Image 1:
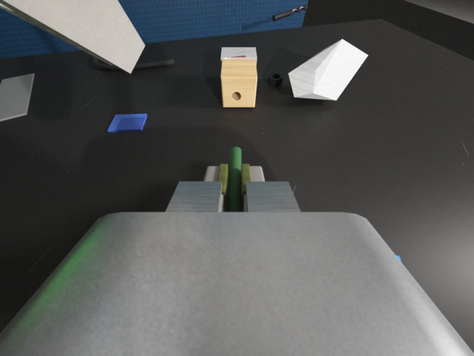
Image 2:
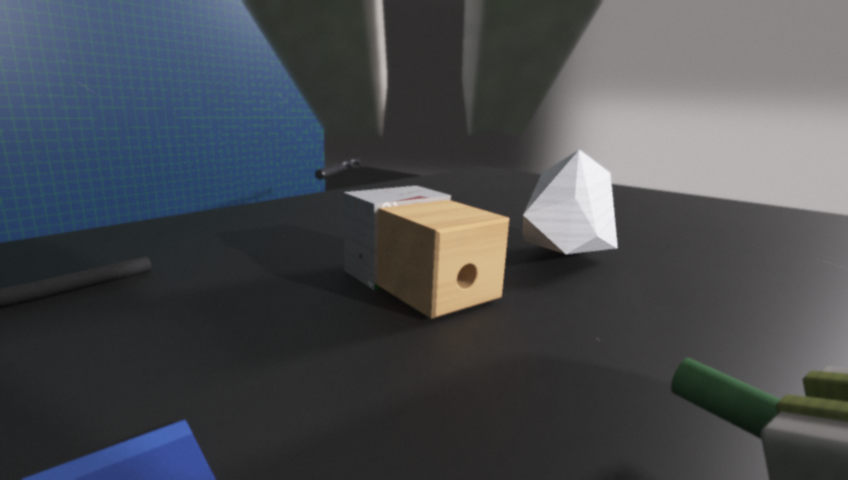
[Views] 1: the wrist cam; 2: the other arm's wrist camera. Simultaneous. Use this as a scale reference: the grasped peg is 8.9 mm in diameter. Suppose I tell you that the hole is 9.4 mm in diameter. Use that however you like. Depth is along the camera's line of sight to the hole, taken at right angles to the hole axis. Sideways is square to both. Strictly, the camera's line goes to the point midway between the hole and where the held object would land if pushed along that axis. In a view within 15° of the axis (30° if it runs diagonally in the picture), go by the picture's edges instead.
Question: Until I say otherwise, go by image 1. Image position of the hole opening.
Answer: (236, 96)
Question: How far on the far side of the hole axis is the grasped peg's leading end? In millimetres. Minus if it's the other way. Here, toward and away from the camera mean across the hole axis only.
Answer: -0.5
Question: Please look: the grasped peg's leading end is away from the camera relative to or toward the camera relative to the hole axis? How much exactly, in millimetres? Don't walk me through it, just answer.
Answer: 0.5 mm toward
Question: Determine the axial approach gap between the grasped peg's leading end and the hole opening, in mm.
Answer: 73.7
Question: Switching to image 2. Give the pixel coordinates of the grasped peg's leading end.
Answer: (681, 375)
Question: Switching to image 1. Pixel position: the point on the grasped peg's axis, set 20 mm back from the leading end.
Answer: (235, 172)
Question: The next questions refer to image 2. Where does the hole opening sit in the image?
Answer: (467, 276)
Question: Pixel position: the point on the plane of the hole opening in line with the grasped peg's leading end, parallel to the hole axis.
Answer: (466, 275)
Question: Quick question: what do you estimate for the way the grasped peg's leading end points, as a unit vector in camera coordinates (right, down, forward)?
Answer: [-0.58, -0.26, 0.77]
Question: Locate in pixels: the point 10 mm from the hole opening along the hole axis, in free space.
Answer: (487, 286)
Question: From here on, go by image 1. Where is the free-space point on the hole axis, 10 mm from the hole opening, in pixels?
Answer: (236, 102)
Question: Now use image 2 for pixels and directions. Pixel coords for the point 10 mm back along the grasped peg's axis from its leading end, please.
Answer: (728, 398)
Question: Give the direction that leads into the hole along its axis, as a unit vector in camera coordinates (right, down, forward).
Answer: [-0.60, -0.25, 0.76]
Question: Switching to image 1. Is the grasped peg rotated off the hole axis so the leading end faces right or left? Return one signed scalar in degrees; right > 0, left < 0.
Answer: 1
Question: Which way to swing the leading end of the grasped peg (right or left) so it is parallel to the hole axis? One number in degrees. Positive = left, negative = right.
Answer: 1
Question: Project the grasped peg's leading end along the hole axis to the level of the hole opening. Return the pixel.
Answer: (235, 96)
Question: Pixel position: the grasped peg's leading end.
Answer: (235, 150)
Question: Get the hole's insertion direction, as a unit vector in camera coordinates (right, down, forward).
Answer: [0.00, -0.83, 0.55]
